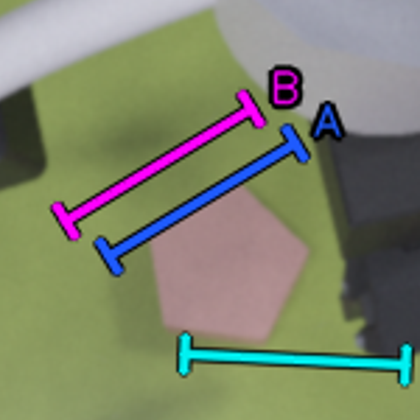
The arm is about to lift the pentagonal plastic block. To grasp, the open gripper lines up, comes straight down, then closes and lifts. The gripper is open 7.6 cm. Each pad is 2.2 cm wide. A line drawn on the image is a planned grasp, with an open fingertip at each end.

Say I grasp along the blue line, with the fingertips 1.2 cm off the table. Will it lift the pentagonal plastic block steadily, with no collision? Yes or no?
Yes
